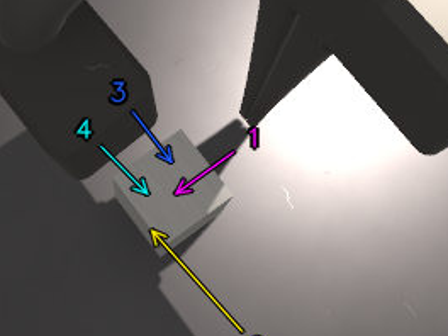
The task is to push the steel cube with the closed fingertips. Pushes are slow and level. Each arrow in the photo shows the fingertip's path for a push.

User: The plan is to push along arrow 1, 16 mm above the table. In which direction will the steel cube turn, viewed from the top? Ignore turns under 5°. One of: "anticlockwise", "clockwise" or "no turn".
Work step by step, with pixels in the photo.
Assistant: The push goes from (233, 152) to (176, 193).
In the photo, it goes mostly left.
The center of mass is at (170, 196).
The push's line passes through the center of mass.
Pushing left, through the center of mass, slides it with almost no turn.
Answer: no turn
